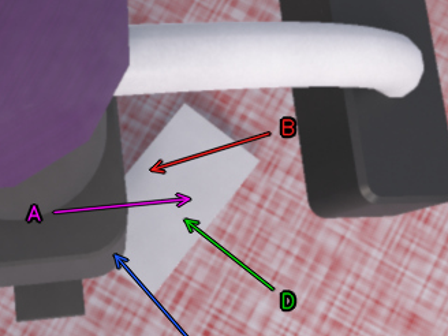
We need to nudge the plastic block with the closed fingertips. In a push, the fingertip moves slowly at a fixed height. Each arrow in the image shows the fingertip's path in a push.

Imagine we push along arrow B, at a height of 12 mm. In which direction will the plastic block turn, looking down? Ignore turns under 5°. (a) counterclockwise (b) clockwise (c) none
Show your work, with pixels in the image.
The push goes from [268, 133] to [151, 169].
In the image, it goes mostly left.
The center of mass is at [167, 201].
The push's line passes above the center of mass.
Pushing left, above the center of mass, turns it counterclockwise.
Answer: a
